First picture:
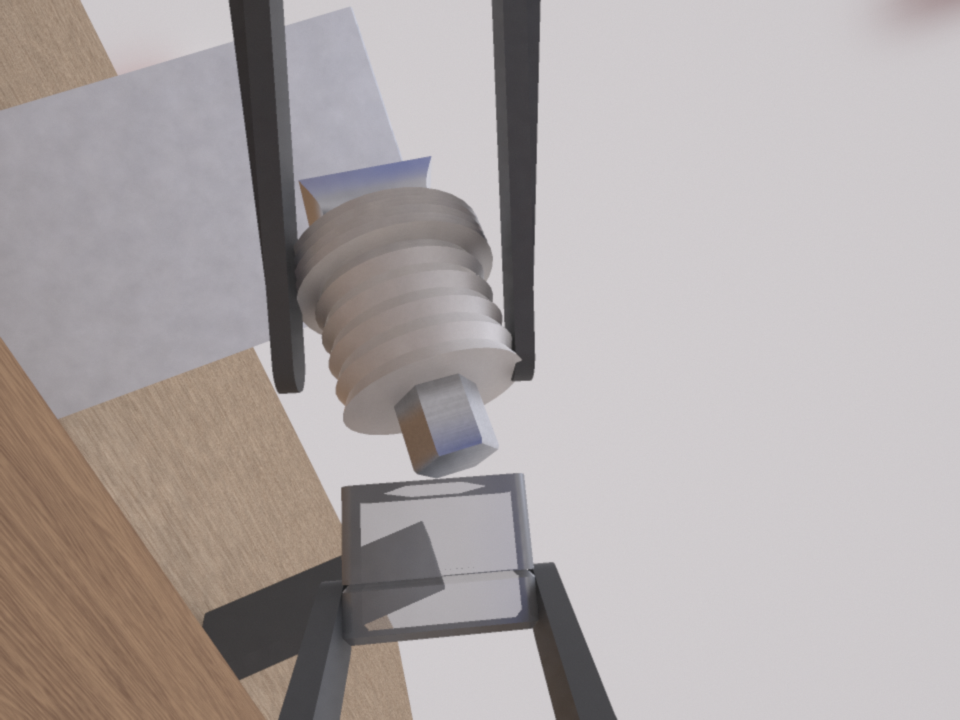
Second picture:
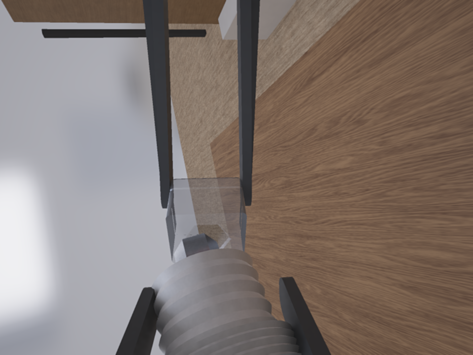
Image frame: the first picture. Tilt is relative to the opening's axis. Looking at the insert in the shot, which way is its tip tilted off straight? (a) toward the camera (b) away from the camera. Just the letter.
a
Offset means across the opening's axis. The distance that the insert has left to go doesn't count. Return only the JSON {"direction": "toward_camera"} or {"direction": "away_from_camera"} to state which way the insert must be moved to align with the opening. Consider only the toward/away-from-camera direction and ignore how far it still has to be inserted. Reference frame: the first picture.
{"direction": "away_from_camera"}
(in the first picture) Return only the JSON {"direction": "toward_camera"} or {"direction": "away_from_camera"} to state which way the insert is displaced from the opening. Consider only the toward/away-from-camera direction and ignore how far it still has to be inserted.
{"direction": "toward_camera"}
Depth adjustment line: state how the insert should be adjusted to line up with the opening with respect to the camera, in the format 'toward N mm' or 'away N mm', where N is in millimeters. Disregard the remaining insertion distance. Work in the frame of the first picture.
away 1.5 mm
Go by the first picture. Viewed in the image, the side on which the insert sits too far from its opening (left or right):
Right
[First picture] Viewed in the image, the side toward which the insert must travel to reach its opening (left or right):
Left
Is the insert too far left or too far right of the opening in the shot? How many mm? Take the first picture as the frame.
Right, 4.7 mm
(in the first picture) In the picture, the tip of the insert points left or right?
right
